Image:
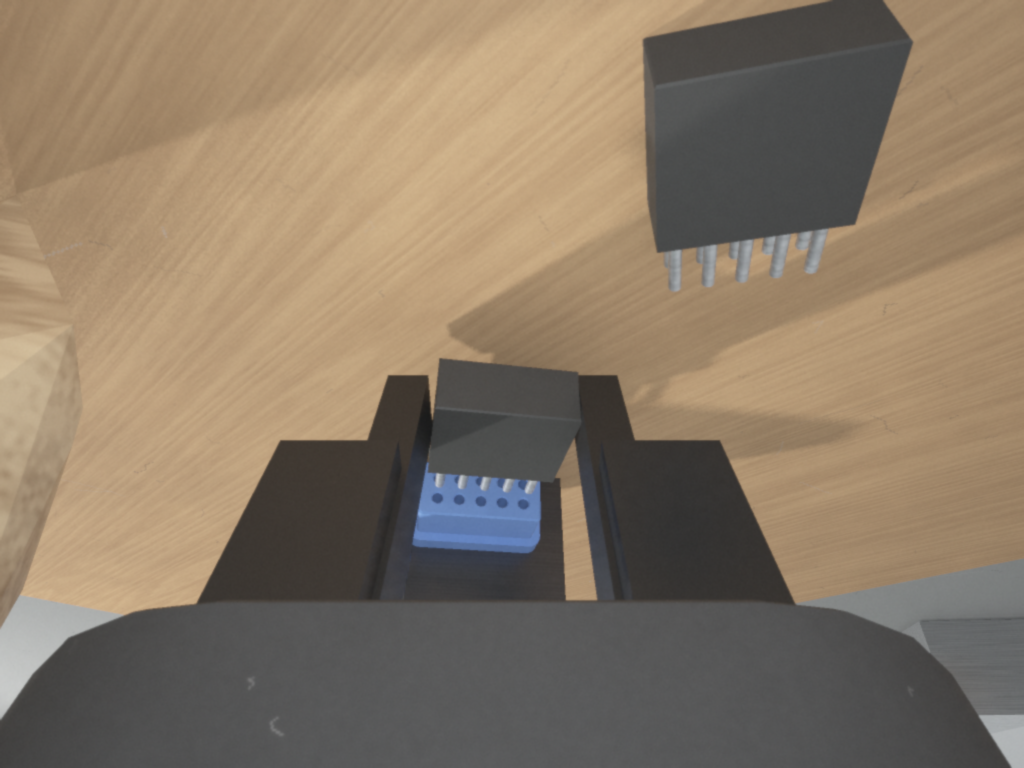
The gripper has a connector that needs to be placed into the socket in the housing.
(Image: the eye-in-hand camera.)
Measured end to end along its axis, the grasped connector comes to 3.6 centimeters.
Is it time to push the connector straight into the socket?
Yes. It's lined up and straight, so slide it straight in.

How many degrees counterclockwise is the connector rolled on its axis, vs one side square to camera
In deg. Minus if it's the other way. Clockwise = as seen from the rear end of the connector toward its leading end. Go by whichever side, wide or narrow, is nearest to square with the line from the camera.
13
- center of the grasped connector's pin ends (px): x=485, y=476
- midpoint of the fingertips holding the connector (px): x=503, y=397
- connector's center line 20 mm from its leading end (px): x=497, y=432
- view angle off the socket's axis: 26°
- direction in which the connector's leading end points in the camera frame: [-0.16, 0.57, 0.81]

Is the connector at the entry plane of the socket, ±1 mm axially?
no
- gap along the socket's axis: 0.0070 m
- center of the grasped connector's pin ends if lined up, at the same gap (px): x=485, y=477
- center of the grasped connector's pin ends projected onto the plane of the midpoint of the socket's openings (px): x=481, y=489
